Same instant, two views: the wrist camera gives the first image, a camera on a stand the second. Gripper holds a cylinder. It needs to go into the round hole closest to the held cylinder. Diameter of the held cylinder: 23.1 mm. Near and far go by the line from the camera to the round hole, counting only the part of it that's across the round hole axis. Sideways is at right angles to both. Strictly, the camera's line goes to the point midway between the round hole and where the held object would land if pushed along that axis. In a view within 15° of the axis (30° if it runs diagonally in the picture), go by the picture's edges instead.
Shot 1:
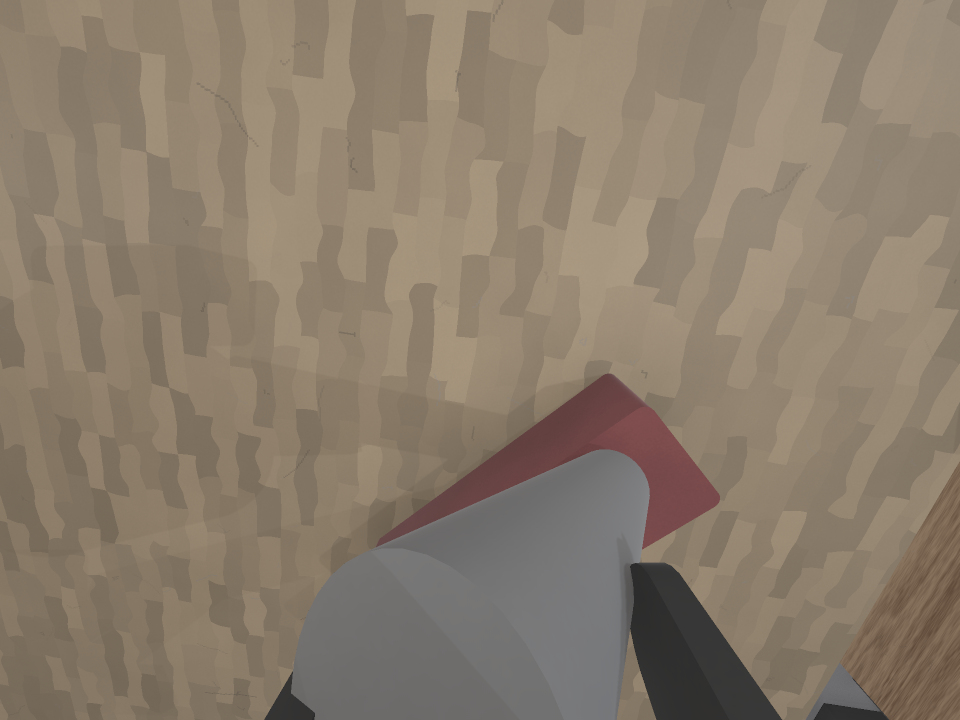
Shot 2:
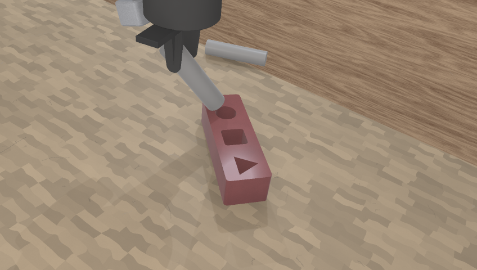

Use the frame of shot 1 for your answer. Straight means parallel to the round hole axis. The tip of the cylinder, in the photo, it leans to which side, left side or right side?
right
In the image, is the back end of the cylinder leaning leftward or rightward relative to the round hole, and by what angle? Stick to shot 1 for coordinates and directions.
Leftward, 13°
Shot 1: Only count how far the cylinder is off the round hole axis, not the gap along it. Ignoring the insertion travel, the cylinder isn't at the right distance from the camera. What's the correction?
Move it farther from the camera.
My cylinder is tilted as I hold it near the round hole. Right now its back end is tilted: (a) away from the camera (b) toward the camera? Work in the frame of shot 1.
b
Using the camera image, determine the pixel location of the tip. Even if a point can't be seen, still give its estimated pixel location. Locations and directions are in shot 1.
[608, 487]
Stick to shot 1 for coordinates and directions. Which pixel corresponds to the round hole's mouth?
[595, 508]
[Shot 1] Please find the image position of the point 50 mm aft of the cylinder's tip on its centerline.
[569, 536]
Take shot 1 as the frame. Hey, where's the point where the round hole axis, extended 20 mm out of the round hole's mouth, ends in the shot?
[614, 555]
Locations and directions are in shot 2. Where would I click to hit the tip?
[215, 102]
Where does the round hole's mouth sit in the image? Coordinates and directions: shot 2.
[225, 112]
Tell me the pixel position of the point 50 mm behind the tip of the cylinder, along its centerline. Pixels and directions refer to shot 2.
[192, 74]
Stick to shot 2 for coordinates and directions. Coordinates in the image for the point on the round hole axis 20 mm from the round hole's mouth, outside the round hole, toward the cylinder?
[227, 98]
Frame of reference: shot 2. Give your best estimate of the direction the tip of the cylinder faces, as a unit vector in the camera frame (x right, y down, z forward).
[0.44, 0.53, 0.72]
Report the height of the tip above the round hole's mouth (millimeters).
8.4 mm
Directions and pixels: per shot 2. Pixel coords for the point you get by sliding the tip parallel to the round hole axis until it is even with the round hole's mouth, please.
[215, 108]
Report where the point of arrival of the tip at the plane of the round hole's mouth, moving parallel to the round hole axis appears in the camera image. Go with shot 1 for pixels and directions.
[600, 472]
